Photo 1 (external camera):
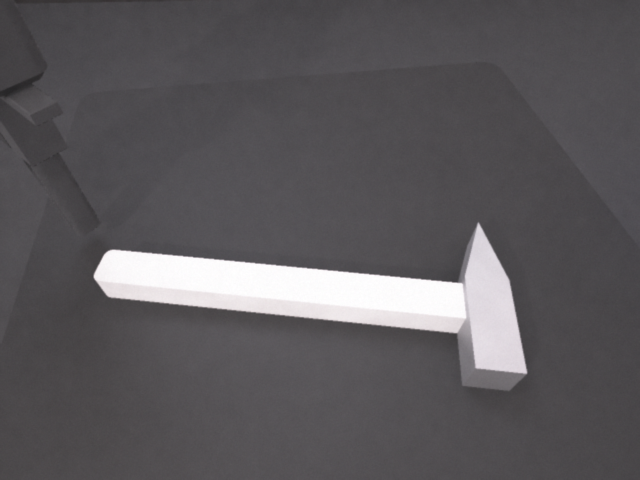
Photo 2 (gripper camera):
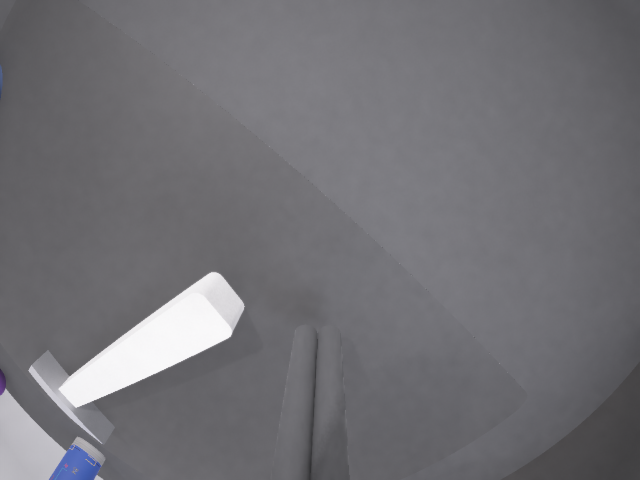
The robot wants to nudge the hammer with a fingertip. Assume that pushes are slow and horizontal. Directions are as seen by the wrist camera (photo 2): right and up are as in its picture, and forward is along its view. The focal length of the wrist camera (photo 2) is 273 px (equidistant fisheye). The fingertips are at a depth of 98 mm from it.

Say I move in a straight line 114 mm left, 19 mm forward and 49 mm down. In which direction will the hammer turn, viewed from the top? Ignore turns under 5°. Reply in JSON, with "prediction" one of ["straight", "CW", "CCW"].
{"prediction": "straight"}

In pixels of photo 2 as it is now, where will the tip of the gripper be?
[126, 387]

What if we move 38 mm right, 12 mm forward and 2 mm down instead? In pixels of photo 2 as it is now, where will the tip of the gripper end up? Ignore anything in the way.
[405, 331]

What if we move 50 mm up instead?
[317, 204]

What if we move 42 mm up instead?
[317, 227]

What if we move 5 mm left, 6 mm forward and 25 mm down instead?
[306, 387]

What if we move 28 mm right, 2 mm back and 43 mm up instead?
[396, 224]

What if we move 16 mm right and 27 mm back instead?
[372, 371]
